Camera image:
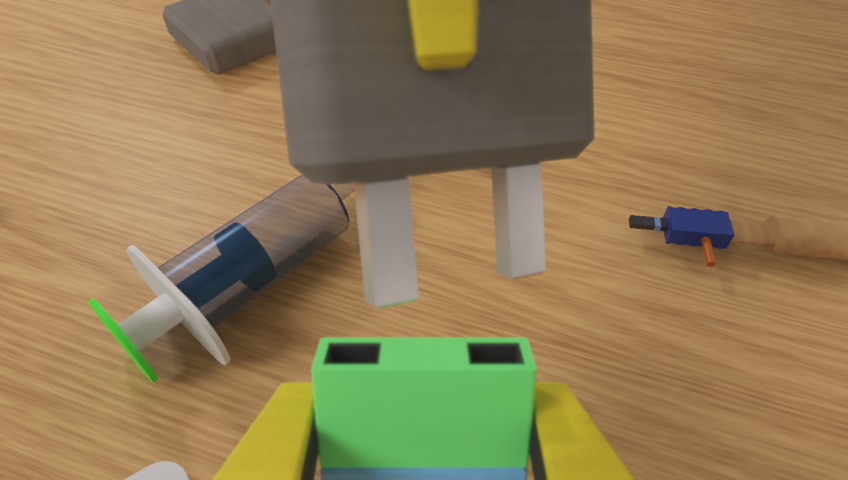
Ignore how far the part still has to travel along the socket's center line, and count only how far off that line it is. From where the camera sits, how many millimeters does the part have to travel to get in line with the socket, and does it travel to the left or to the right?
5.3 mm, to the left

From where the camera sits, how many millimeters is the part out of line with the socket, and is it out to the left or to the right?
5.3 mm, to the right

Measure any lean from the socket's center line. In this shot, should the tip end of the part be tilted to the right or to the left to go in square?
It should be tilted to the left.

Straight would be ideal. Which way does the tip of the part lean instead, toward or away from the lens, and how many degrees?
Toward the lens, 12.0°

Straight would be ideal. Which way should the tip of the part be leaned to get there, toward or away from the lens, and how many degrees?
Away from the lens, 12.0°
